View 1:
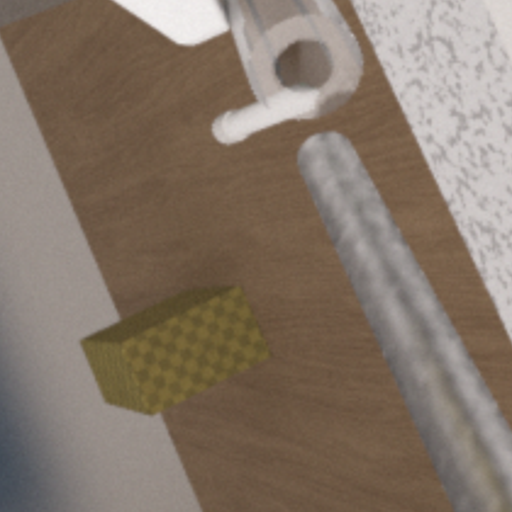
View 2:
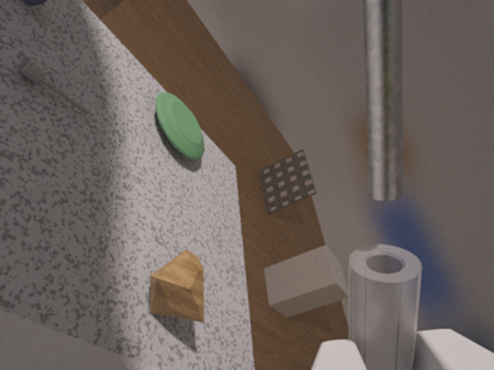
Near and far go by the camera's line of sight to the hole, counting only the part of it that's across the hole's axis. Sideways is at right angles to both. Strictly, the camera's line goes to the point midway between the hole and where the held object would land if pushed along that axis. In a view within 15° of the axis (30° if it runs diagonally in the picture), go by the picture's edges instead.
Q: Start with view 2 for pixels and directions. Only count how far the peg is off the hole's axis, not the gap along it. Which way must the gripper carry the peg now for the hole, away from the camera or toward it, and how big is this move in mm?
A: Toward the camera, 3.6 mm.

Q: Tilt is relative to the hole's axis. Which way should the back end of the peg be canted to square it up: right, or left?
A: It should be canted right.

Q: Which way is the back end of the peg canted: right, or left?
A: It's canted left.

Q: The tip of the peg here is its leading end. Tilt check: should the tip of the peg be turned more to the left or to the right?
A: left

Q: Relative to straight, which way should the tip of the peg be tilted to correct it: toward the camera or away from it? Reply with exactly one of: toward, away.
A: away

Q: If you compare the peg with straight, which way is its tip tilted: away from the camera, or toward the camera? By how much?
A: Toward the camera, 2 degrees

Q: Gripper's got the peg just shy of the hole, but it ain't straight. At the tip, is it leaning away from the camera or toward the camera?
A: Toward
